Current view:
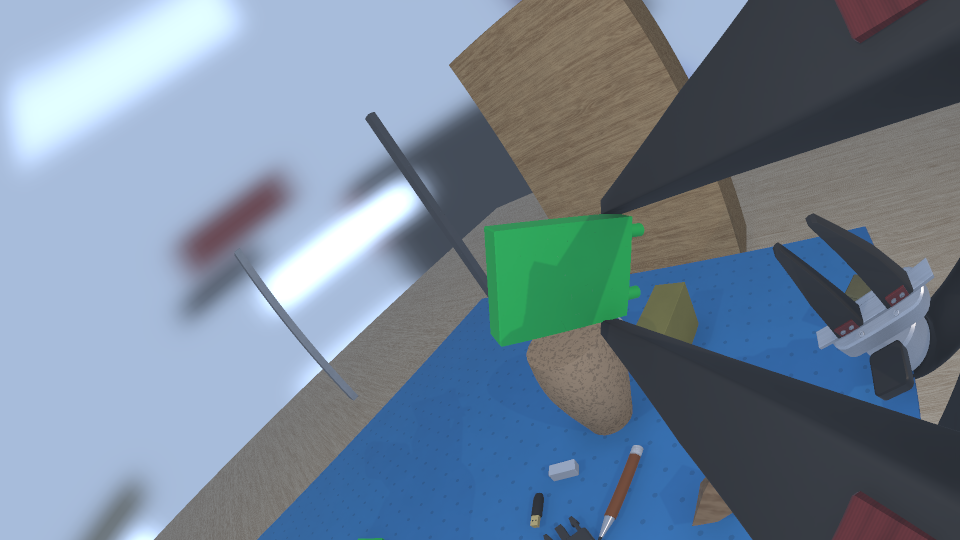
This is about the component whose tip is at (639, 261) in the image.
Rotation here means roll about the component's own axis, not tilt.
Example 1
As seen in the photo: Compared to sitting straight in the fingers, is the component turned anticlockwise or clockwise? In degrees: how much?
clockwise, 14.5 degrees

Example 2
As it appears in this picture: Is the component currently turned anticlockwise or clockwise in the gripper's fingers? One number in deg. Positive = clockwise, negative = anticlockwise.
14.5

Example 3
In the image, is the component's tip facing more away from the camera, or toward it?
away

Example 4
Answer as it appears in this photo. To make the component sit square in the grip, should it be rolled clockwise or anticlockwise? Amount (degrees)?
anticlockwise, 14.5 degrees

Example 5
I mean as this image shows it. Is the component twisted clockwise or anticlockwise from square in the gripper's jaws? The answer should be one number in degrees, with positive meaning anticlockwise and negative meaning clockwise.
-14.5
